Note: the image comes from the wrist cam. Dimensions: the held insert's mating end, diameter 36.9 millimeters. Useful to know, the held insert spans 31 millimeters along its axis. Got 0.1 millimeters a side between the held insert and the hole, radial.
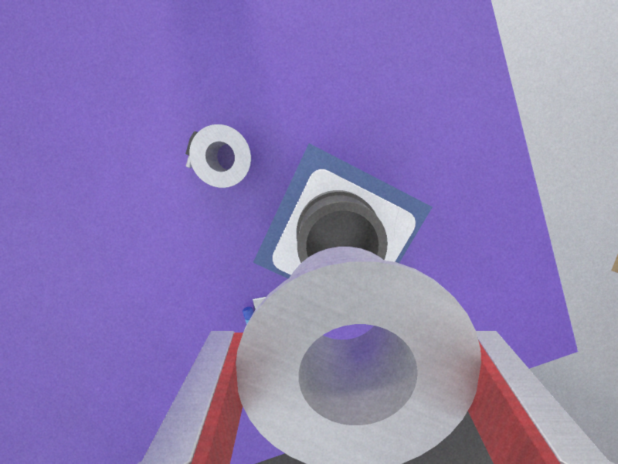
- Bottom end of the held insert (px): x=343, y=304
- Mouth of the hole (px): x=342, y=246
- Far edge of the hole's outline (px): x=351, y=279
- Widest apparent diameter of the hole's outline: 73 px
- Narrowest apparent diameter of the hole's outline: 69 px
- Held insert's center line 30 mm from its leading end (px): x=357, y=373
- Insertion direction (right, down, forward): [0.00, -0.24, 0.97]
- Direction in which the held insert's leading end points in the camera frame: [0.00, -0.25, 0.97]
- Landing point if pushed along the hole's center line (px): x=331, y=246
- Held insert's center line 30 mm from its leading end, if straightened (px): x=356, y=372
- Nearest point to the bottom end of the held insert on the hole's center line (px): x=361, y=304
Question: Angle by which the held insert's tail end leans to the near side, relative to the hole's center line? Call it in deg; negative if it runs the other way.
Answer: 0
